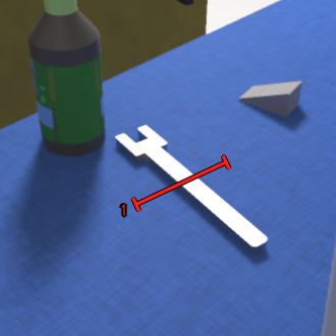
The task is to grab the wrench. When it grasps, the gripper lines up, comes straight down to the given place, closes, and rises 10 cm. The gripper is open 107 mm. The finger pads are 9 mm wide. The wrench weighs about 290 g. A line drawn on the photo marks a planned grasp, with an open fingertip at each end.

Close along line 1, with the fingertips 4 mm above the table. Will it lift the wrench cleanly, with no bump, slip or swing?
Yes.
